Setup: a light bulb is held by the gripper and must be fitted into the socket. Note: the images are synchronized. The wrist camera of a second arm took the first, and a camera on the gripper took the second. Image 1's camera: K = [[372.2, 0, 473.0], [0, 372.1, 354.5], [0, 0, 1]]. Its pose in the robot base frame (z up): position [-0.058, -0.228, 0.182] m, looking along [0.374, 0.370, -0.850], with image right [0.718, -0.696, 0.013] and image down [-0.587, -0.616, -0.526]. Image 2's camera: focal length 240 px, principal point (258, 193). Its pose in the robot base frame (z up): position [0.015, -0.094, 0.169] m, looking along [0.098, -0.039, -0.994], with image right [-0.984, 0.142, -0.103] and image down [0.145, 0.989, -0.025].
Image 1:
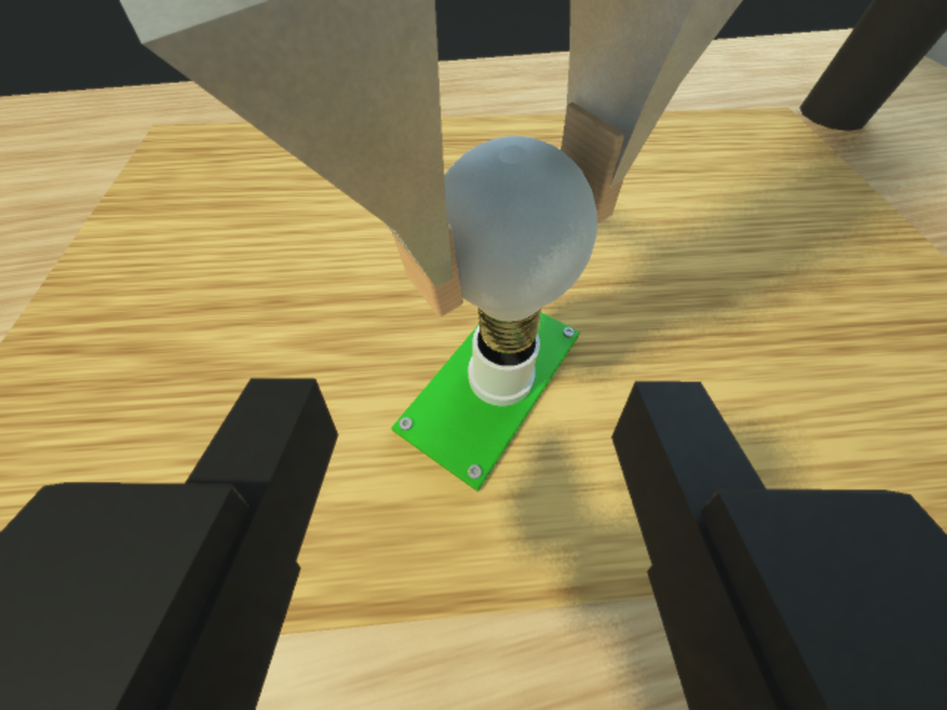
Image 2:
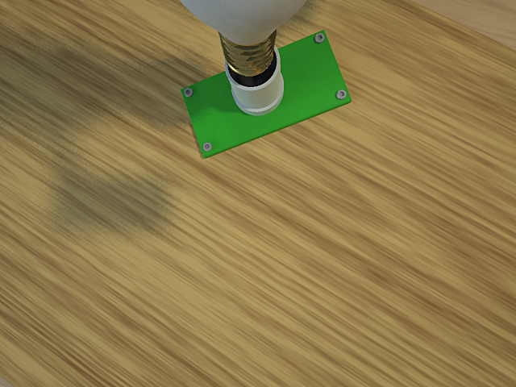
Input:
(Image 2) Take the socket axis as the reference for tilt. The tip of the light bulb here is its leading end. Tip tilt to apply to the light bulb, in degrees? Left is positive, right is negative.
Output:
-6.0°
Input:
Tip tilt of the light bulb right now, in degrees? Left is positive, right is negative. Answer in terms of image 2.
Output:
+6.0°
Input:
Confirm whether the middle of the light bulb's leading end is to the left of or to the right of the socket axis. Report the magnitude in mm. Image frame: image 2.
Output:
Left, 0.5 mm
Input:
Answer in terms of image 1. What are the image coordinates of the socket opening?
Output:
(506, 340)
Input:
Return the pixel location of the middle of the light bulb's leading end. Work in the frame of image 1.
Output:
(508, 329)
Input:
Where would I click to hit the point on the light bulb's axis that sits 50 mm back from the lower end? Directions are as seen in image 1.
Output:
(510, 246)
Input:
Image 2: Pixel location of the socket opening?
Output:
(251, 62)
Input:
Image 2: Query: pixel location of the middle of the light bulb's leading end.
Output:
(248, 52)
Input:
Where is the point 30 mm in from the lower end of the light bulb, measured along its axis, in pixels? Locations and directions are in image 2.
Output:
(246, 5)
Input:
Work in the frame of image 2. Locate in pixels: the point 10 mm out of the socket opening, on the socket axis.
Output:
(249, 51)
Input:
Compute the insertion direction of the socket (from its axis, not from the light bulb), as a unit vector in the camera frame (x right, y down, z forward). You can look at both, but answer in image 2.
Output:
[0.10, 0.02, 0.99]
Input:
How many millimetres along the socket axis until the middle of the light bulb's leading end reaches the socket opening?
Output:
8.8 mm
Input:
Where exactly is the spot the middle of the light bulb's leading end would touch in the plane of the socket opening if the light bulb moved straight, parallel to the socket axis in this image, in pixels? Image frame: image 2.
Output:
(251, 62)
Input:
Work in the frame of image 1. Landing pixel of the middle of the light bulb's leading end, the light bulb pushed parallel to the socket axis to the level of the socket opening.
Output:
(507, 340)
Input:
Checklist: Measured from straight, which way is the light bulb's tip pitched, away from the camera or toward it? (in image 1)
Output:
The tip is pitched 4.5° away from the camera.
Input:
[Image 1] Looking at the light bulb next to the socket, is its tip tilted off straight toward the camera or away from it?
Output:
Its tip is tilted off away from the camera.
